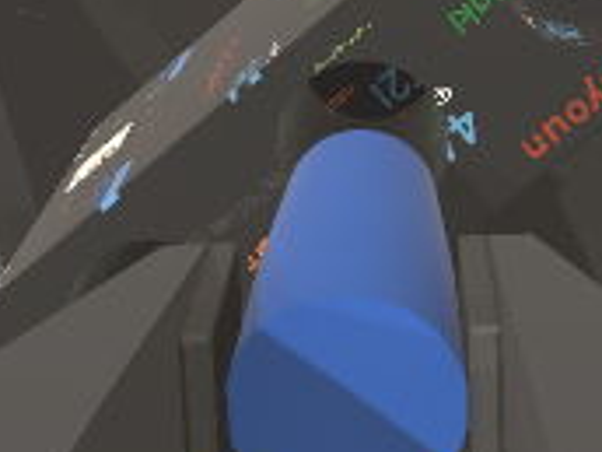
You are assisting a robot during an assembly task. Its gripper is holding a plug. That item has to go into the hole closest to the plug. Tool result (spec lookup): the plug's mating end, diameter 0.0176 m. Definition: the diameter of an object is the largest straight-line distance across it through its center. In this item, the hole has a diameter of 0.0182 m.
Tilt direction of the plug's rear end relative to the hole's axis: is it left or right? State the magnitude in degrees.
0°
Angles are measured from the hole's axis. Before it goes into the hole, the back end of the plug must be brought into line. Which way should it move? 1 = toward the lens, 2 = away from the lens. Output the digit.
1
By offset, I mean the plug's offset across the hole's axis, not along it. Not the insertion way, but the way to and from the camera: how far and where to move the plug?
2.6 mm closer to the camera
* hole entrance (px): [363, 144]
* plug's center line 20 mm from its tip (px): [356, 278]
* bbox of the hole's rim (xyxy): [277, 61, 448, 226]
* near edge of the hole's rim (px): [369, 61]
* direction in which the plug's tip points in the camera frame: [0.01, -0.31, 0.95]
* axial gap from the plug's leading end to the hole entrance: 11.7 mm
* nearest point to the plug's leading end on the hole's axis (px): [360, 175]
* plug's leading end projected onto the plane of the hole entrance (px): [364, 167]
